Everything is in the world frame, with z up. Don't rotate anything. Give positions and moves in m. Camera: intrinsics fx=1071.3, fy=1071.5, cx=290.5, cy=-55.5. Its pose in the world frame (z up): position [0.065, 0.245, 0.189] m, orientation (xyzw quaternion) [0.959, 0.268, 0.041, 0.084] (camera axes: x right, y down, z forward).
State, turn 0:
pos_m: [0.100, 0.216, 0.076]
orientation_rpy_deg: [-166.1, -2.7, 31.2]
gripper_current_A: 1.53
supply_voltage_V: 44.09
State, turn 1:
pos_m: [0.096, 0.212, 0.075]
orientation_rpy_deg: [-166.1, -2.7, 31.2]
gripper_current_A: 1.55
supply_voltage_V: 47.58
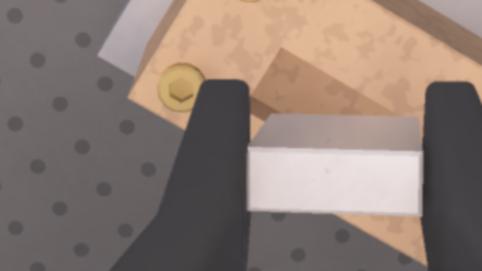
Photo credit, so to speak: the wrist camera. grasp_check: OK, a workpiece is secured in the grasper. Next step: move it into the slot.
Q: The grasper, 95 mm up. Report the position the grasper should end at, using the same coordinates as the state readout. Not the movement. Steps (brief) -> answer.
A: Now at [0.096, 0.212, 0.075]
Move by [0.000, 0.000, 0.095]
x: 0.096 + 0.000 = 0.096
y: 0.212 + 0.000 = 0.212
z: 0.075 + 0.095 = 0.170
Answer: [0.096, 0.212, 0.170]

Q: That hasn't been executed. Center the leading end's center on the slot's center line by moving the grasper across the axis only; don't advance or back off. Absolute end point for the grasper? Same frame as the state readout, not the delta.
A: [0.096, 0.210, 0.075]

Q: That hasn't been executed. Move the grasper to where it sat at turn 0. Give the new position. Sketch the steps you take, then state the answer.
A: Now at [0.096, 0.212, 0.075]
Move by [0.004, 0.004, 0.001]
x: 0.096 + 0.004 = 0.100
y: 0.212 + 0.004 = 0.216
z: 0.075 + 0.001 = 0.076
Answer: [0.100, 0.216, 0.076]
